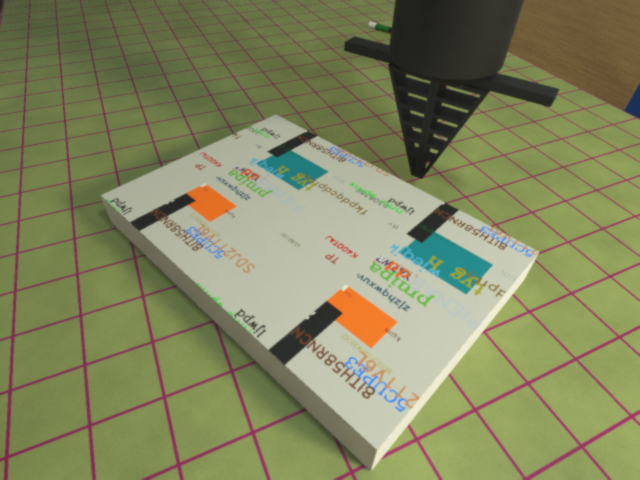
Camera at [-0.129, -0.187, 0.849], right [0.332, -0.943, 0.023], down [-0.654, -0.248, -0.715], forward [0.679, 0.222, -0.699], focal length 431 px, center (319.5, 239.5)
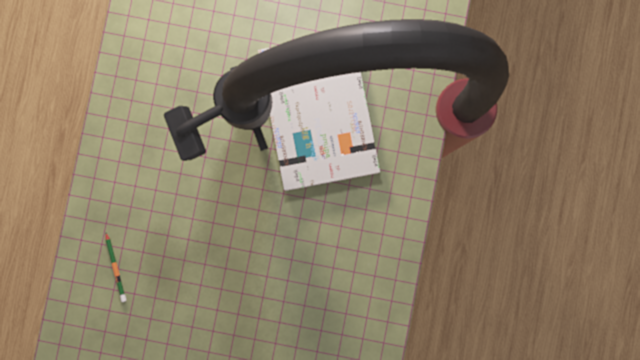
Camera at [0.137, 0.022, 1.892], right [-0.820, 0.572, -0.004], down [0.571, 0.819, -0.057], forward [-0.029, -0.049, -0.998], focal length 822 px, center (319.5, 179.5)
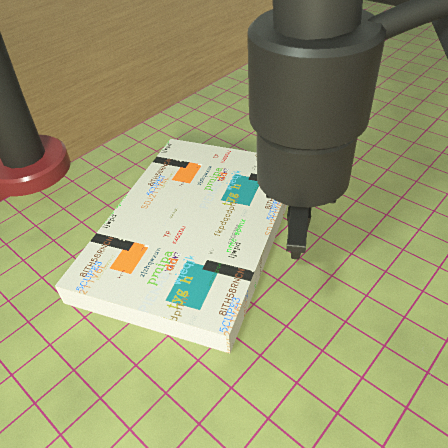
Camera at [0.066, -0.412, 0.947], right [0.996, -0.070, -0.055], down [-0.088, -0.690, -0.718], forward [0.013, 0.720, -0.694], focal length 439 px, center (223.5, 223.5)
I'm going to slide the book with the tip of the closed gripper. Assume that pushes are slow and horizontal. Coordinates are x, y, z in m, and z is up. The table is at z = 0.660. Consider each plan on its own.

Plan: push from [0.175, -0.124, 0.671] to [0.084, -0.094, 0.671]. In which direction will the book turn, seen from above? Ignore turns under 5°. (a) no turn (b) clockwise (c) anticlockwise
c

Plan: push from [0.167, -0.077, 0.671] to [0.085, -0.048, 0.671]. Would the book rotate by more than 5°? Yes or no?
Yes

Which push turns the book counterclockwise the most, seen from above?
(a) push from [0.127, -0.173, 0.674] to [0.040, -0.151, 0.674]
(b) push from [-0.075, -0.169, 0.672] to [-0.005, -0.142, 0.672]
(b)
